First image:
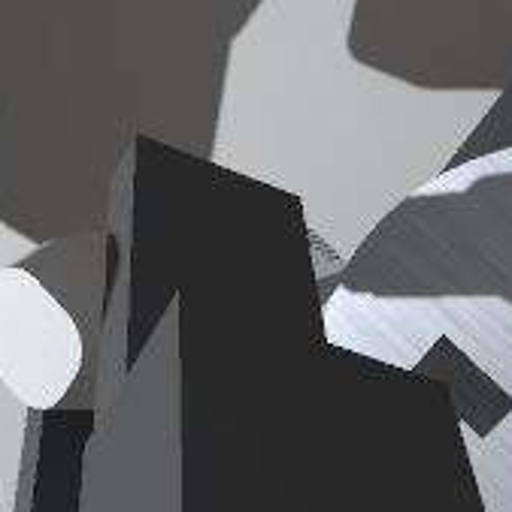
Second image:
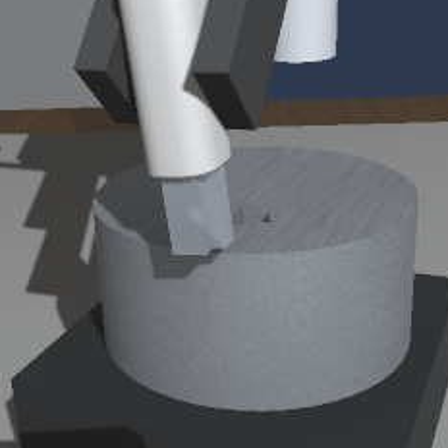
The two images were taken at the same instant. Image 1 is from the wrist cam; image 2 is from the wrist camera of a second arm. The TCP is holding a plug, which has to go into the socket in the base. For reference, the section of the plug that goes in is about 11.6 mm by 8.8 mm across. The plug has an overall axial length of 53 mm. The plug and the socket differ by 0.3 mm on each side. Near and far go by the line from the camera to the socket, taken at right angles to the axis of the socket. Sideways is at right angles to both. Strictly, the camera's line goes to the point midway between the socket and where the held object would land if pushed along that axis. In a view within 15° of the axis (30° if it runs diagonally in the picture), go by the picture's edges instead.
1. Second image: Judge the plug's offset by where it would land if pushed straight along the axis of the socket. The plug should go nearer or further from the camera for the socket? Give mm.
Further, 23.3 mm.
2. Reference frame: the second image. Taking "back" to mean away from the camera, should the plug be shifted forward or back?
back
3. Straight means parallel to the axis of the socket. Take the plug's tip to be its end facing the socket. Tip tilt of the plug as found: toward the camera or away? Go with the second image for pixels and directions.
As found, the tip is tilted 2° toward the camera.
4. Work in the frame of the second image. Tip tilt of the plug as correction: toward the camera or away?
As correction, the tip should be tilted 2° away from the camera.
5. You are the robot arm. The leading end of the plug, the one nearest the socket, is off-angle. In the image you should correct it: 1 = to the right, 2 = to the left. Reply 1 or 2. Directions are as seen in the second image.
2
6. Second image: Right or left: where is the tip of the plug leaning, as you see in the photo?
right
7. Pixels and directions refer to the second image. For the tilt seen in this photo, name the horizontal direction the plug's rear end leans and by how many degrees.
Left, 6°
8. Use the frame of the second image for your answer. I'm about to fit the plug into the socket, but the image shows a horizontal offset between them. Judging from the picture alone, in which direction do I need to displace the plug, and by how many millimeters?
Right, 9.5 mm.
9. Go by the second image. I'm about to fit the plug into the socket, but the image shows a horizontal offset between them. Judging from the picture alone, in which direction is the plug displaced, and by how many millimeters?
Left, 9.5 mm.
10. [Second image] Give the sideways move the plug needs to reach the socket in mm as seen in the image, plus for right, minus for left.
+9.5 mm
